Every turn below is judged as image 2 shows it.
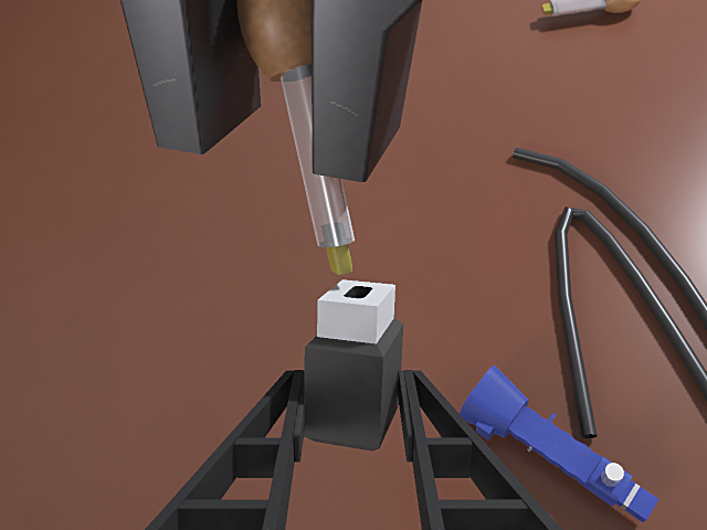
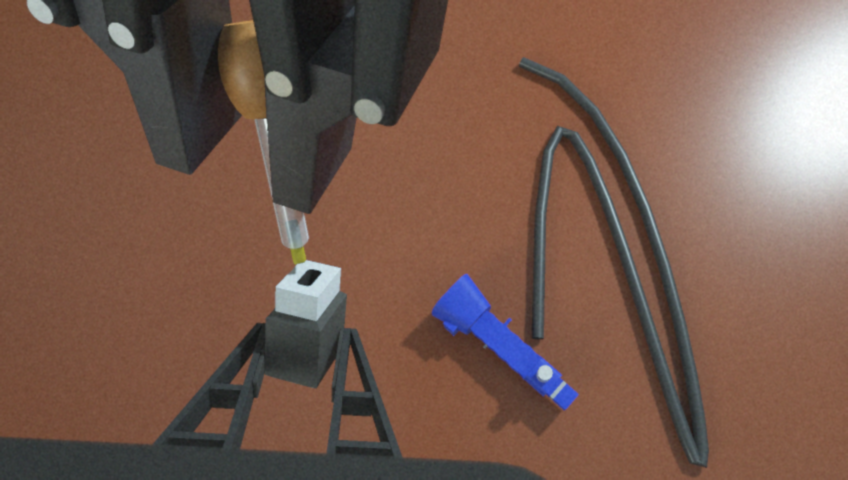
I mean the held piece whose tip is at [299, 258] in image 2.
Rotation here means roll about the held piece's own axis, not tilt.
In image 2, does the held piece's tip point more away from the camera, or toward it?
Away

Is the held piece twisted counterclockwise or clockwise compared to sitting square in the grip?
Counterclockwise
